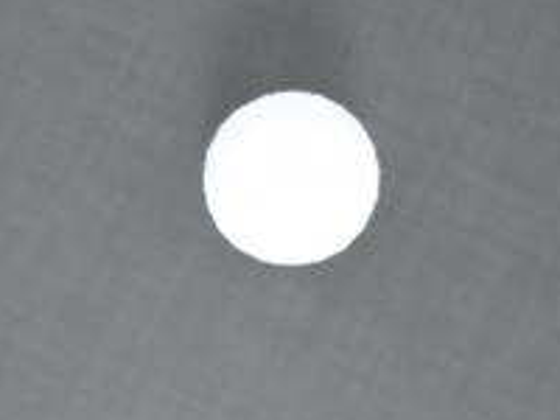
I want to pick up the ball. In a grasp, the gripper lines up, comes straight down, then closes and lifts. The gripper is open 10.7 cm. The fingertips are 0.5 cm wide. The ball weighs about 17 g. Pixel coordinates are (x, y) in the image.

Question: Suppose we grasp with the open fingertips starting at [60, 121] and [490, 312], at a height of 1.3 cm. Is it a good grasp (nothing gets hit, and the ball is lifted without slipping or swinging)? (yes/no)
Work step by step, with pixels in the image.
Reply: Way in: clear.
The fingers overlap it by 2.4 cm from their tips.
Width at the pads: 3.6 cm
Once gripped, the pads press on it about 15° from head-on.
Weight: about 17 g
Center of mass: [289, 178], 0.8 cm horizontally from the middle of where it's gripped
The pads can hold that.
Answer: yes
